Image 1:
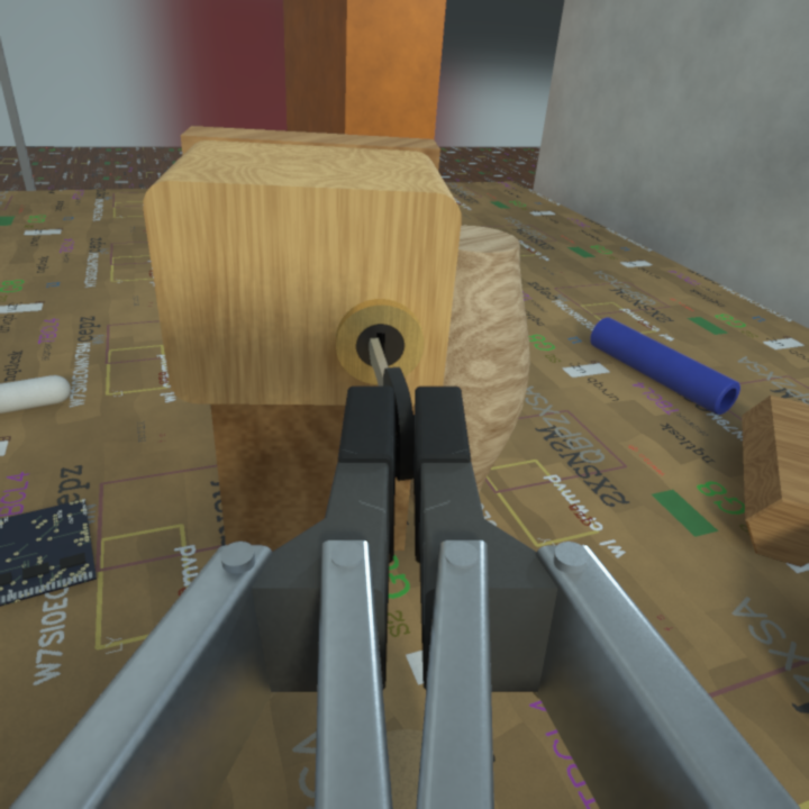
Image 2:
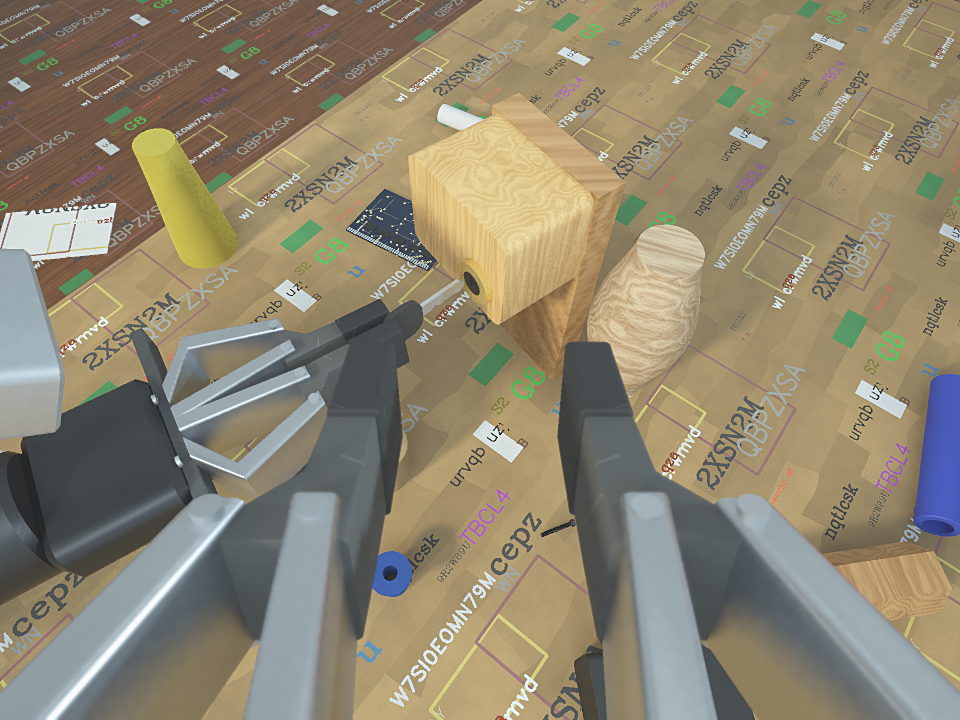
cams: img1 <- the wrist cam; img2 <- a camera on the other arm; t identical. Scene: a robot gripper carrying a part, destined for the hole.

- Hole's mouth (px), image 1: (380, 346)
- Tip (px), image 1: (372, 346)
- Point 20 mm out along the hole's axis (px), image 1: (384, 382)
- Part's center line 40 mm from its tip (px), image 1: (399, 427)
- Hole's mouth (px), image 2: (471, 283)
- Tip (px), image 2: (462, 282)
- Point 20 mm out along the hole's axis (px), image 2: (439, 302)
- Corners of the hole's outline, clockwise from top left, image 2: (470, 276), (473, 280), (473, 290), (470, 286)
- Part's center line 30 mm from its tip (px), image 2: (416, 314)
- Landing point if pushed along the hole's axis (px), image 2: (469, 278)
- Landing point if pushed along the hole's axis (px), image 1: (372, 340)
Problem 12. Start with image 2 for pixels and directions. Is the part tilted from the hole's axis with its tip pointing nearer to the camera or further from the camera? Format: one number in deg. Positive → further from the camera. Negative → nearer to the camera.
3.9
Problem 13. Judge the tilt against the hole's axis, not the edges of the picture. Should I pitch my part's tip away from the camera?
No.
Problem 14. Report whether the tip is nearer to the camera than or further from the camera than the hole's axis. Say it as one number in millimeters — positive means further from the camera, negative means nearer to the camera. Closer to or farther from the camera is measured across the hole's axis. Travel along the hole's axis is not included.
0
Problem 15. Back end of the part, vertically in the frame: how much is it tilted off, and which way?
4.1°, down
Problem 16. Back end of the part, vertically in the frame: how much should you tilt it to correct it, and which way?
4.1°, up
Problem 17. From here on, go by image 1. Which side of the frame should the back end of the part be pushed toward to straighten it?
Left
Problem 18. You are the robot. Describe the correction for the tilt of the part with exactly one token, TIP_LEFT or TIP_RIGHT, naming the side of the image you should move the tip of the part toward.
TIP_RIGHT
